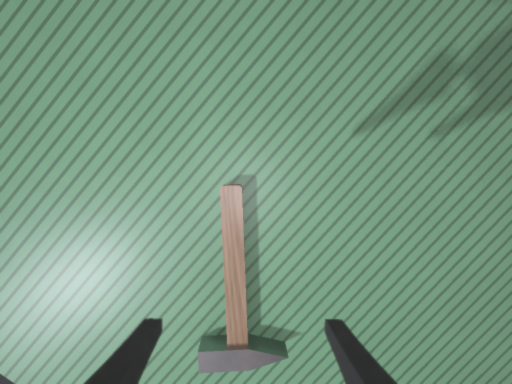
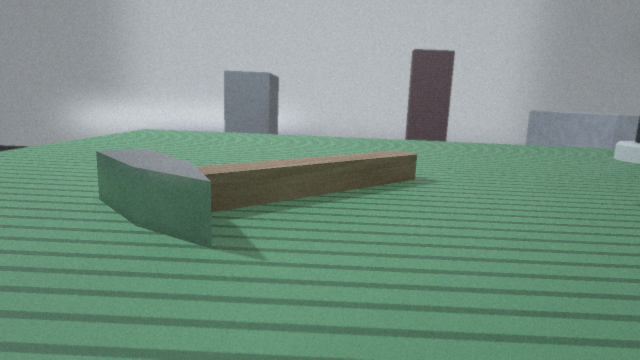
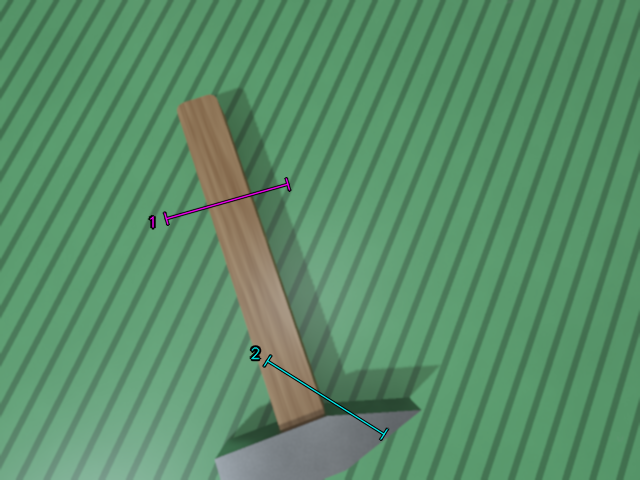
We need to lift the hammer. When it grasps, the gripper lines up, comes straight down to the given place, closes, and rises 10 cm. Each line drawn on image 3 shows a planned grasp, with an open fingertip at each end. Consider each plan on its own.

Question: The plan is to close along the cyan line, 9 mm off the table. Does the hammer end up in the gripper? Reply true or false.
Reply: false

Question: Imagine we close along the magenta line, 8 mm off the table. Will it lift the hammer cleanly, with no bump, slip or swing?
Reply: No.

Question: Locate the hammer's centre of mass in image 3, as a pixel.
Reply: (298, 423)
